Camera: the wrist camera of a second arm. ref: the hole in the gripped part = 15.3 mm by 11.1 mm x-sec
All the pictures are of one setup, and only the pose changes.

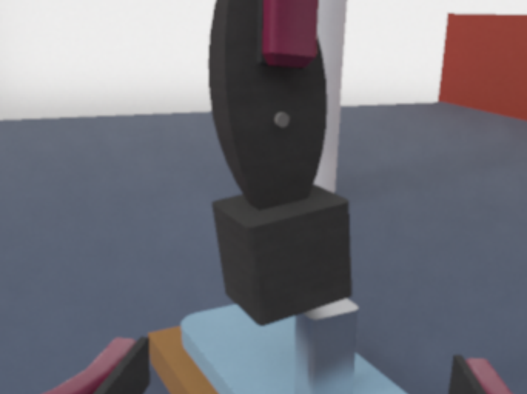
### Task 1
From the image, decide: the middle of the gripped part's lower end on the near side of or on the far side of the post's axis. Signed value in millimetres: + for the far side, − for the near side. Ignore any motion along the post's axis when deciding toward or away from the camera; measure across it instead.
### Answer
-3.2

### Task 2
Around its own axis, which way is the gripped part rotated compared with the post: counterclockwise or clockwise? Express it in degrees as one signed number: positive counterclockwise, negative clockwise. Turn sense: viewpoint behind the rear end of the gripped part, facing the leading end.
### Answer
-0.1

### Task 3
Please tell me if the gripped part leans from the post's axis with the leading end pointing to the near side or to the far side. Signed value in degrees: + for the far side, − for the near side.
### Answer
3.0

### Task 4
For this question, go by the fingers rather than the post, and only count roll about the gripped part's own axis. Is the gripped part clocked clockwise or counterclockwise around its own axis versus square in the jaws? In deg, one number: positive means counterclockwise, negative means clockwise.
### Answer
-0.9
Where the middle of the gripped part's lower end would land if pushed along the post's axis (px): [287, 310]

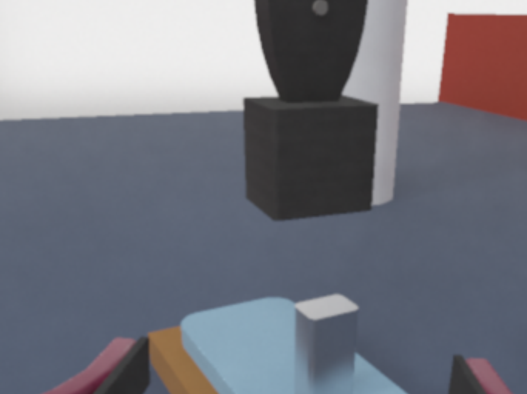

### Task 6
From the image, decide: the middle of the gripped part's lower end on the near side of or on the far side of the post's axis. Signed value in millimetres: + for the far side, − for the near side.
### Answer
6.0

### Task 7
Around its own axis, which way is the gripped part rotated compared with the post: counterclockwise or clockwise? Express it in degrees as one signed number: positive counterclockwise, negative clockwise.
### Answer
-6.3

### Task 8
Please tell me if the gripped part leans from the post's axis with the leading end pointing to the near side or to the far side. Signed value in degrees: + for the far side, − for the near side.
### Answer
-0.3
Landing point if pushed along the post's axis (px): [305, 296]

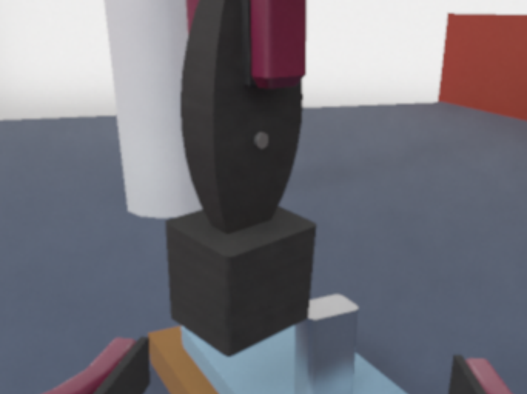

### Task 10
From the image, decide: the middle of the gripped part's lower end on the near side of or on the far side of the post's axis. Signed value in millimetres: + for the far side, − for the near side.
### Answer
-12.7

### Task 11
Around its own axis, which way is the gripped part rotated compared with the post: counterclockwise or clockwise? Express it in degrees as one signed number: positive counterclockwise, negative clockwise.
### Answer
17.0

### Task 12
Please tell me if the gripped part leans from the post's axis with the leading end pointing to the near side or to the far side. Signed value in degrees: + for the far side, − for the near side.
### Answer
6.0

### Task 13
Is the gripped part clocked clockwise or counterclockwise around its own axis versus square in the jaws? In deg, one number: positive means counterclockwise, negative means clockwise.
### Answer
-0.1
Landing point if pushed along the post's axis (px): [241, 328]
